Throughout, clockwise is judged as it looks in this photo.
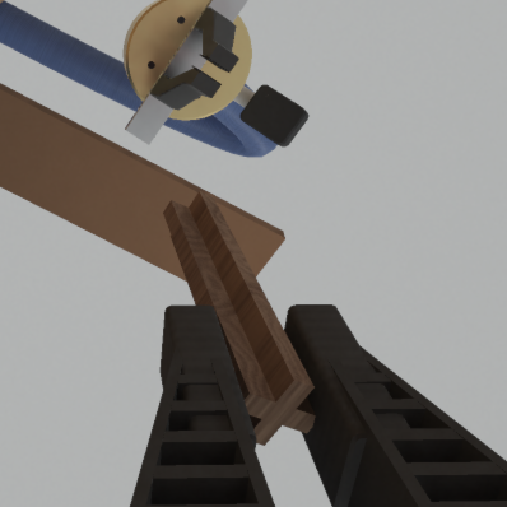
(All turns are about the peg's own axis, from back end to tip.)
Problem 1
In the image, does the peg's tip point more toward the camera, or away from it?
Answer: Away

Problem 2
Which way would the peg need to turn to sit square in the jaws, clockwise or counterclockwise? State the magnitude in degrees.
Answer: Counterclockwise, 26°
